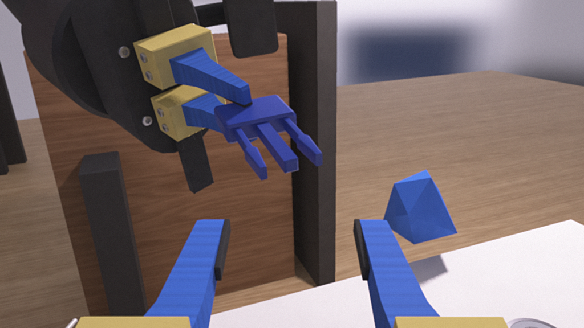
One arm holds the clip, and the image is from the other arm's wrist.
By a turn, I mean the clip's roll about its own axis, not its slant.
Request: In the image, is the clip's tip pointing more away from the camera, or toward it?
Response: Toward
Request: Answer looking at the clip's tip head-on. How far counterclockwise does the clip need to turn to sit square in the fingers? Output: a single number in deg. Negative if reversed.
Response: 4
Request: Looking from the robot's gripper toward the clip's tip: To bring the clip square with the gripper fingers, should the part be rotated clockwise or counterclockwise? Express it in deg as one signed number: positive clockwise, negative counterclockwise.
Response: 4
